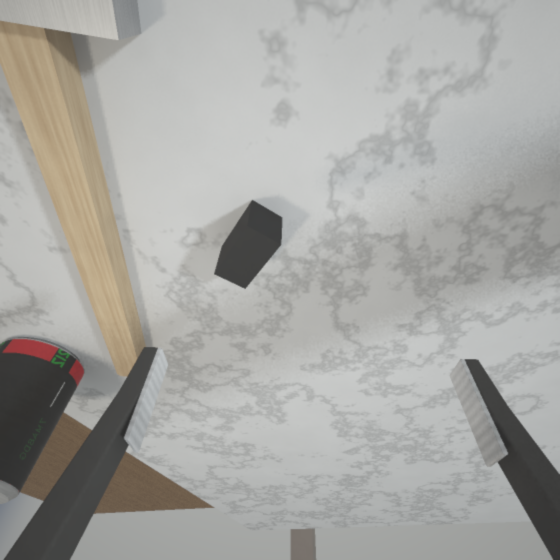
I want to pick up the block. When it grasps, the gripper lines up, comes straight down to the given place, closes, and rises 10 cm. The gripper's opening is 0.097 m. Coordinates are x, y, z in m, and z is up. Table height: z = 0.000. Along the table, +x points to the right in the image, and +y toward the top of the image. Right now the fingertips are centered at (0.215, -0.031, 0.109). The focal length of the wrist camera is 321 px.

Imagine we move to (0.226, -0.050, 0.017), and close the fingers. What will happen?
A finger hits the block on the way in.
